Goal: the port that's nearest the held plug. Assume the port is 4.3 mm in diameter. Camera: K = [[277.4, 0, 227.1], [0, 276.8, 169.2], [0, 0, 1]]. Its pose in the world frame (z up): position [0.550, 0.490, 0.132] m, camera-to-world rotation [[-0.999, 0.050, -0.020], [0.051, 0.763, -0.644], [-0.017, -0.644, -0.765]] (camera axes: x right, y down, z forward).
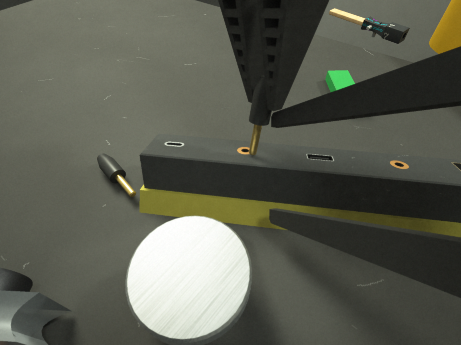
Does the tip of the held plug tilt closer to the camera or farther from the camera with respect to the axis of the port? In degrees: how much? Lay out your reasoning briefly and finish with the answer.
If it were straight, the held plug would be seen about 62° from end-on
It's seen about 62° from end-on
Its tail end leans 62 - 62 = 0°
So: 0°

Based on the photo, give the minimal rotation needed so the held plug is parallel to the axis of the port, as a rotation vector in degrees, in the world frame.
[1, 5, 2]

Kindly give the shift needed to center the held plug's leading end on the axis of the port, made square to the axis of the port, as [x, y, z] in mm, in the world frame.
[3.0, -6.2, -1.9]

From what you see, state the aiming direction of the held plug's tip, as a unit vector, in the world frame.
[0.16, 0.29, -0.94]

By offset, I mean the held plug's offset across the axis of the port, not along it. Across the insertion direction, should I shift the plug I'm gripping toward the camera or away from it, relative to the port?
I should shift it away from the camera.

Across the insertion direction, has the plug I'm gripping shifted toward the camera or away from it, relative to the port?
It has shifted toward the camera.

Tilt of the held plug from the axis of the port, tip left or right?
left

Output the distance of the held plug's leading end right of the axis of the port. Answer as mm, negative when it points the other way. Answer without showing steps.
+3.9

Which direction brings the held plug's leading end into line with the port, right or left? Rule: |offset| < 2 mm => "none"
left

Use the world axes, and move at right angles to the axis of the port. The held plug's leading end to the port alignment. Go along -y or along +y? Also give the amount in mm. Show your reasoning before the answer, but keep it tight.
Move right ≈ -3.9 mm, along [-0.99, 0.16, -0.01]
Move farther from the camera ≈ 6.0 mm, along [-0.14, -0.93, -0.32]
y: -3.9 × 0.16 + 6.0 × -0.93 = -6.2 mm
So: -y, 6.2 mm
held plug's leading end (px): [252, 154]
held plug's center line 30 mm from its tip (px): [263, 97]
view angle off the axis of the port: 63°
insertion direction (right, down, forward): [-0.03, 0.86, 0.52]
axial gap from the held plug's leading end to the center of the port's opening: 1.4 mm
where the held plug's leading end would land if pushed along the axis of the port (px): [252, 156]
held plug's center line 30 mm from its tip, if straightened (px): [257, 96]
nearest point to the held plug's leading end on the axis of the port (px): [245, 148]
